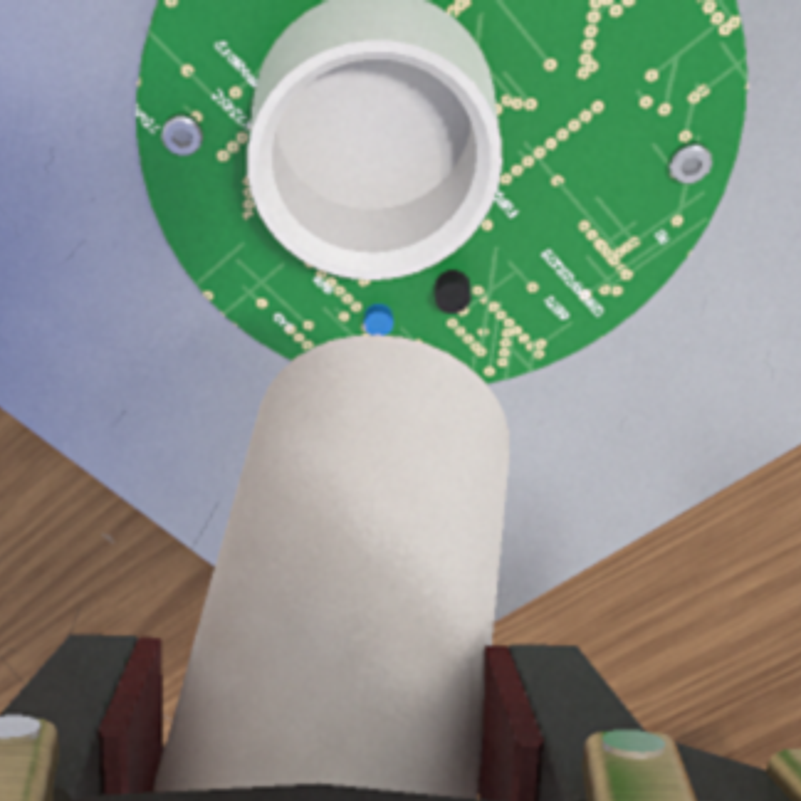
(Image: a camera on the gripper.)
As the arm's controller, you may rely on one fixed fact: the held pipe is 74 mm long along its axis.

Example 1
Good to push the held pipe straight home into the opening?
No. Swing the held pipe's rear end 7° right, pivoting on its tip. Move the held pipe 5.2 mm away from the camera. Then push it straight in.
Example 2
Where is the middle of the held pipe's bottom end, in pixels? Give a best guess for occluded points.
[381, 443]
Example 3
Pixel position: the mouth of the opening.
[374, 168]
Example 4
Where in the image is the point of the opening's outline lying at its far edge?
[375, 259]
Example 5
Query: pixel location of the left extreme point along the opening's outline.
[271, 171]
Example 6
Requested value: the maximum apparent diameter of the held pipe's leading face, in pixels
253
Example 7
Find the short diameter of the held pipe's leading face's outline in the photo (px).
199
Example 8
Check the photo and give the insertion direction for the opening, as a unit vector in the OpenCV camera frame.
[0.03, -0.76, 0.65]
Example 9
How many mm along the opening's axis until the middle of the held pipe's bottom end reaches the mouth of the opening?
72.3 mm
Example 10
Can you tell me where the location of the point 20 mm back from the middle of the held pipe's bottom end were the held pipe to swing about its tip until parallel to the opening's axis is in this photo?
[383, 562]
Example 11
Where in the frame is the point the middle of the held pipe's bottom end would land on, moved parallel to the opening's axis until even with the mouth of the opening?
[376, 135]
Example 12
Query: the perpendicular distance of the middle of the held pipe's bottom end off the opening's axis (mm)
5.3
